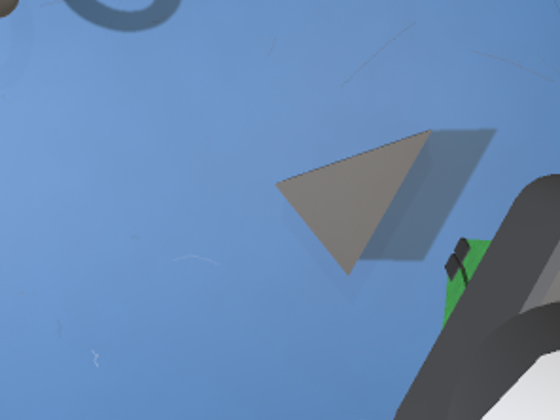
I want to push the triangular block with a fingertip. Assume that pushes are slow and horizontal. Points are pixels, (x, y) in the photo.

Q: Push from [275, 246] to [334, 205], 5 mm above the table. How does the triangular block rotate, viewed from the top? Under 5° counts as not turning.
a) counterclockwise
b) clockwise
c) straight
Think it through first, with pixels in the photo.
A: In the photo, it goes mostly right.
The center of mass is at [354, 192].
The push's line passes through the center of mass.
Pushing right, through the center of mass, slides it with almost no turn.
Answer: c
